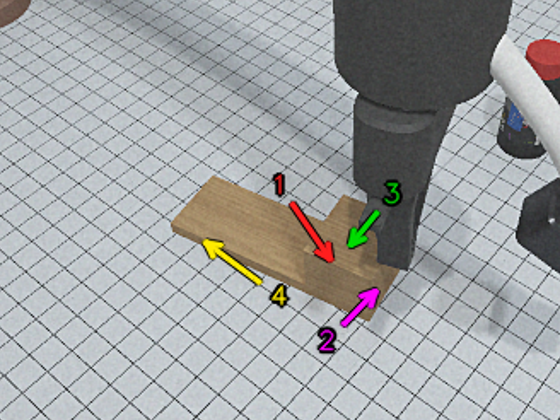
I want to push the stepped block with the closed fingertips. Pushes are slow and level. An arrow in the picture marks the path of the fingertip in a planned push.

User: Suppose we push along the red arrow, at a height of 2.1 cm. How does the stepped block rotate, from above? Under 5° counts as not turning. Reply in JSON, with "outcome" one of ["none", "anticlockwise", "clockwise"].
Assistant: {"outcome": "none"}
